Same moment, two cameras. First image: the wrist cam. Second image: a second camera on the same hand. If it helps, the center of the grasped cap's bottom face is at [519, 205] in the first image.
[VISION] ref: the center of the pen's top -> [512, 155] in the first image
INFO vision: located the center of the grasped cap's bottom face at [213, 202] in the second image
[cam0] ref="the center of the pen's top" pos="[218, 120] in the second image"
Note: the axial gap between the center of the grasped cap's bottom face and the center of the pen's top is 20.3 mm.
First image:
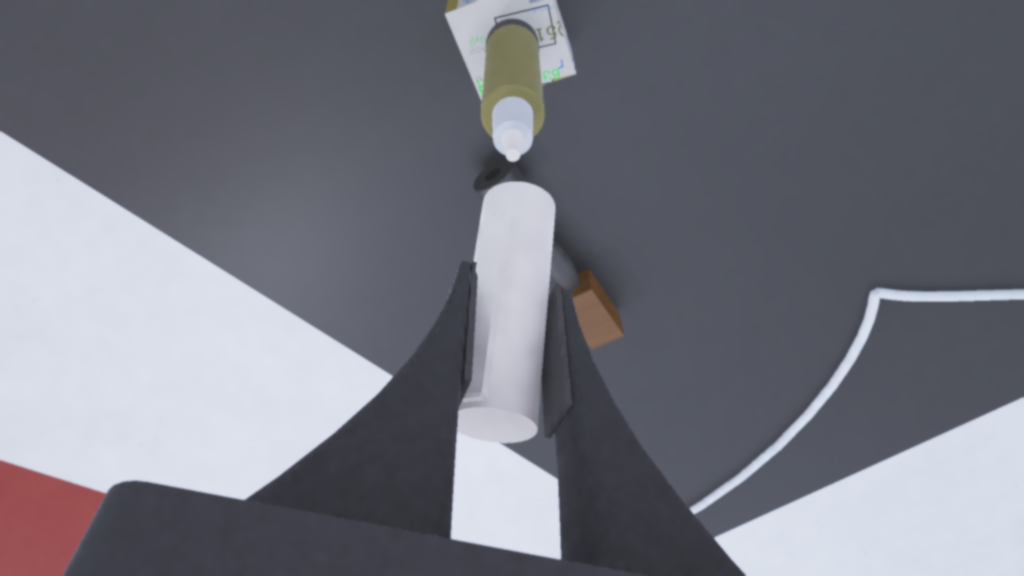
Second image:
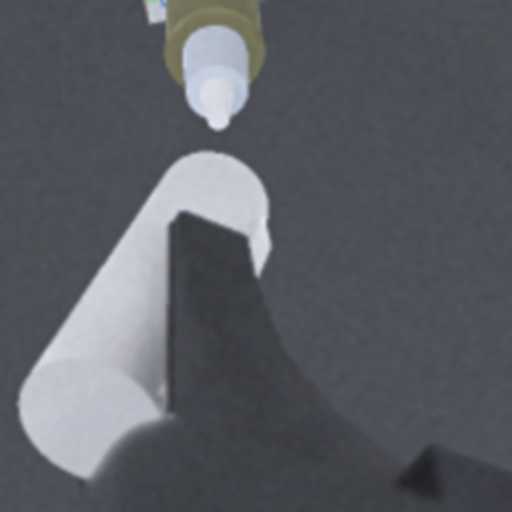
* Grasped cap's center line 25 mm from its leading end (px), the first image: [507, 303]
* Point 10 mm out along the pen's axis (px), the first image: [513, 176]
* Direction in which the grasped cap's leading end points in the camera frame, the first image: [0.10, -0.82, 0.56]
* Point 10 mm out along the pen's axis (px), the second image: [220, 155]
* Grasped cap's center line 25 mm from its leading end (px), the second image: [162, 294]
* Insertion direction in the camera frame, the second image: [0.00, -0.62, 0.78]
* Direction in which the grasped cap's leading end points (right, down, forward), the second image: [0.28, -0.49, 0.83]
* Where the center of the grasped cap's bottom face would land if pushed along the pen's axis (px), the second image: [210, 126]
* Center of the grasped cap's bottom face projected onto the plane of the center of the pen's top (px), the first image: [518, 159]
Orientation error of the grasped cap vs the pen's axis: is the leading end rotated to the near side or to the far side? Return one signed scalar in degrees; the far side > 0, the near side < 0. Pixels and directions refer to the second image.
+9
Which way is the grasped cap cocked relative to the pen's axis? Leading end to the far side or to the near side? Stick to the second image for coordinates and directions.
Far side
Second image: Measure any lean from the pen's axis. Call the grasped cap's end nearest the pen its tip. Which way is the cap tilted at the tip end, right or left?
Right
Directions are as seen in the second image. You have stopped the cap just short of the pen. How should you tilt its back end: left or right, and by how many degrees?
Right, 15°
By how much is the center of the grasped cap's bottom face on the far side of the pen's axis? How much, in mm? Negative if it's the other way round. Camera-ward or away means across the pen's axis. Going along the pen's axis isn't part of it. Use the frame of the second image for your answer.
+1
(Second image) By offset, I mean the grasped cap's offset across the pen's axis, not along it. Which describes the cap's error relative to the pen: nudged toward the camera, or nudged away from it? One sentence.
It's nudged away from the camera.
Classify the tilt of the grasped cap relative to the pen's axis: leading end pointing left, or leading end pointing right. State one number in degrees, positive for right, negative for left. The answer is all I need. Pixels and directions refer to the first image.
+6
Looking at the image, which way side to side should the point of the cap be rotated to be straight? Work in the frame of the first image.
Left
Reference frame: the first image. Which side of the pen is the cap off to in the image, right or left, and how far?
Right, 1 mm
